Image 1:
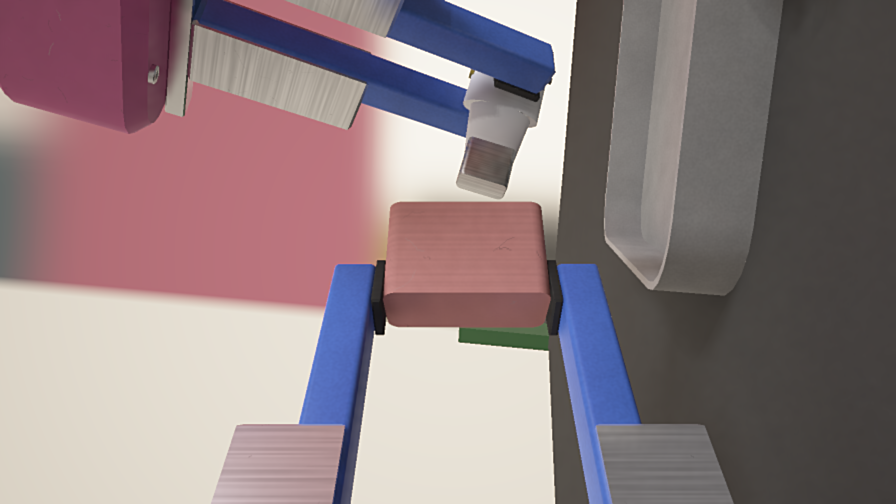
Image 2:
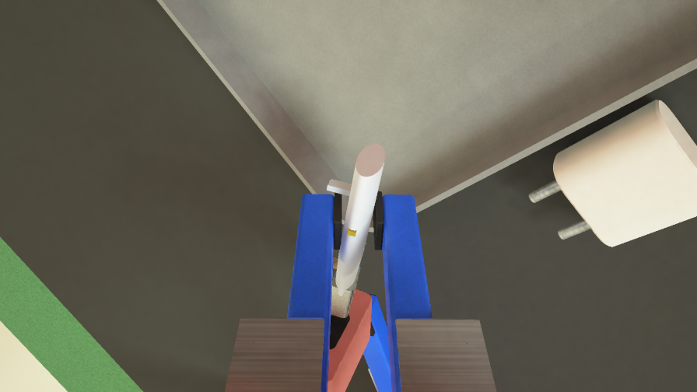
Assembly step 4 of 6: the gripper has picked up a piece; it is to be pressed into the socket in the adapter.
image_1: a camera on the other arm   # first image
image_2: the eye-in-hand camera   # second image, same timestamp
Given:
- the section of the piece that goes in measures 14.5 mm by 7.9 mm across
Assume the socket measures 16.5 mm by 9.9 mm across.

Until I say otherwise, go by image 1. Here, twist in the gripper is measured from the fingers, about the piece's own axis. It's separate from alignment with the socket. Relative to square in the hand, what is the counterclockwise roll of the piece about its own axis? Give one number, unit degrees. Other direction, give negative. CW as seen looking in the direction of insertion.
-13
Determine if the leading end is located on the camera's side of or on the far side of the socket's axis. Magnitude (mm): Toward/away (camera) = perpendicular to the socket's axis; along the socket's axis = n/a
1.9 mm to the camera's side
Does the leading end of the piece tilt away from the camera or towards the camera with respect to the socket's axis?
Away
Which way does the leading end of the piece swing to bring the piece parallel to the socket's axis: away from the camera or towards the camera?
Towards
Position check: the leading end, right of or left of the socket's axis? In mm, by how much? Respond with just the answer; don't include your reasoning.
4.7 mm right
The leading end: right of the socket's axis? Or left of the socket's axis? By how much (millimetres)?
4.7 mm right
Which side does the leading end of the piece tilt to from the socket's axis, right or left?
Left
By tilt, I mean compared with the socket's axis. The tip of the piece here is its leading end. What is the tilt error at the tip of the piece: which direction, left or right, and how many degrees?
Left, 14°
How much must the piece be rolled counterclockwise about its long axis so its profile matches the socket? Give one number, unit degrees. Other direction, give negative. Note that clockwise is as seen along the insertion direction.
-11
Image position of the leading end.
[480, 186]
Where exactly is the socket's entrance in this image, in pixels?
[465, 222]
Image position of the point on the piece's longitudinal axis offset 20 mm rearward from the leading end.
[495, 133]
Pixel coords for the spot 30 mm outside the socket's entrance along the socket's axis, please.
[464, 143]
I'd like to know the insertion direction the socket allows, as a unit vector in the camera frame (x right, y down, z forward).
[0.00, 0.84, -0.55]
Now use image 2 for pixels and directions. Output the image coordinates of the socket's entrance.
[330, 327]
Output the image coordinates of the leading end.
[340, 303]
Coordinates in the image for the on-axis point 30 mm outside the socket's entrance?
[328, 277]
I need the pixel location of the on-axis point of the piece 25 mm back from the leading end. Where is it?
[351, 249]
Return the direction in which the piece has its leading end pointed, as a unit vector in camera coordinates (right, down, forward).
[-0.17, 0.84, 0.52]
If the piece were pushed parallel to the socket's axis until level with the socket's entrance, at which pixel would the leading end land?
[340, 320]
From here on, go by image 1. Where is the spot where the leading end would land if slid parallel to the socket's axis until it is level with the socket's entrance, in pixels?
[481, 217]
